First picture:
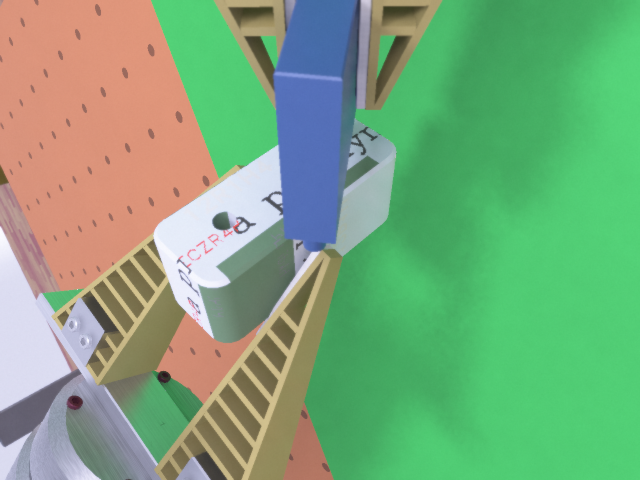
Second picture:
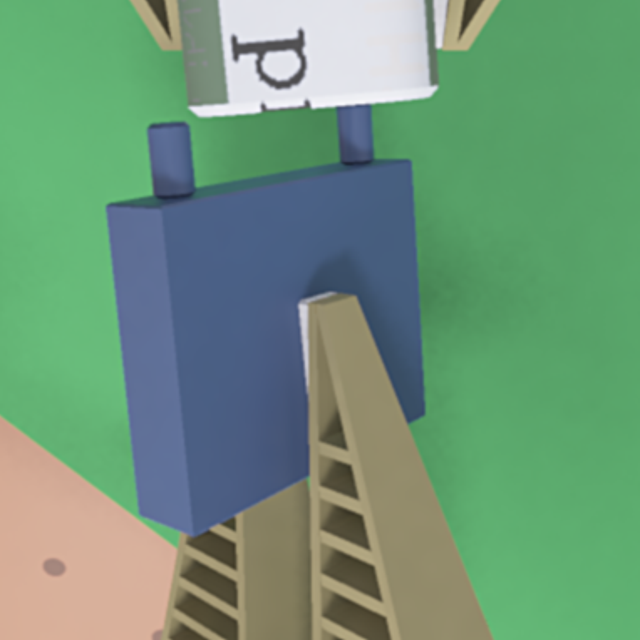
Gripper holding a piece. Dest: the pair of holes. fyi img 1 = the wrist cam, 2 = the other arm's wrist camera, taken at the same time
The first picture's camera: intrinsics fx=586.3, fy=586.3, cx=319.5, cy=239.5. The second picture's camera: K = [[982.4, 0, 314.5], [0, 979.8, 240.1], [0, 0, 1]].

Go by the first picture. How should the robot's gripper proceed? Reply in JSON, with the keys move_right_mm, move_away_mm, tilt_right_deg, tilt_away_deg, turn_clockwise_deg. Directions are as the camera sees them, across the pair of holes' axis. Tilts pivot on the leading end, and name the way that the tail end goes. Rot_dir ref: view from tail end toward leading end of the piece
{"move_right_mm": -12.0, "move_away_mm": 3.7, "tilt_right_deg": -1, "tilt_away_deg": 1, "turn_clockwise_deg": 37}
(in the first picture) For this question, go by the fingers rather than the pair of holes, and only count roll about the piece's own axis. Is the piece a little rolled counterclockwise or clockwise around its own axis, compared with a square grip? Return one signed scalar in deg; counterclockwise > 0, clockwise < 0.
-7
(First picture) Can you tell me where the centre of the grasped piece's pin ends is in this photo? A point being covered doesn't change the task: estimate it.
[325, 186]
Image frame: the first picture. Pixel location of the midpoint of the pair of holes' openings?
[280, 182]
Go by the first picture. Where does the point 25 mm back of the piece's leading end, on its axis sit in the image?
[326, 113]
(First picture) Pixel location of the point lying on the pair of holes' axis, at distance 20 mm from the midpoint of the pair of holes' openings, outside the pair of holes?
[275, 125]
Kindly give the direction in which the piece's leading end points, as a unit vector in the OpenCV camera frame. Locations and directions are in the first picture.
[-0.01, 0.61, 0.79]
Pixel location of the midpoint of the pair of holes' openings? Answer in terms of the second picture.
[339, 96]
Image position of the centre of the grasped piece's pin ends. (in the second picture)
[269, 111]
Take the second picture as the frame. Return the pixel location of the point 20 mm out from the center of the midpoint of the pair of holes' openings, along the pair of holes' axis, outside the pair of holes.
[351, 236]
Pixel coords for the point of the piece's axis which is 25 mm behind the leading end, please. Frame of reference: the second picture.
[282, 275]
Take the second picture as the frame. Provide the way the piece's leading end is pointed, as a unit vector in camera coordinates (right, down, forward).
[-0.07, -0.98, -0.17]
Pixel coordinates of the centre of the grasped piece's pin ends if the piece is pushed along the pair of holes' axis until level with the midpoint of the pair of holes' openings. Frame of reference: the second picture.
[268, 101]
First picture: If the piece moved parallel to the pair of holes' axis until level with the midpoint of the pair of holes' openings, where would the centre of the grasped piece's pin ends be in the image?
[325, 190]
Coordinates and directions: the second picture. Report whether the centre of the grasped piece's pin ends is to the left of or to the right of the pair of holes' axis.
left
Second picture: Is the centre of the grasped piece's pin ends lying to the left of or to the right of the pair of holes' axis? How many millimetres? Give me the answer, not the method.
left, 10 mm
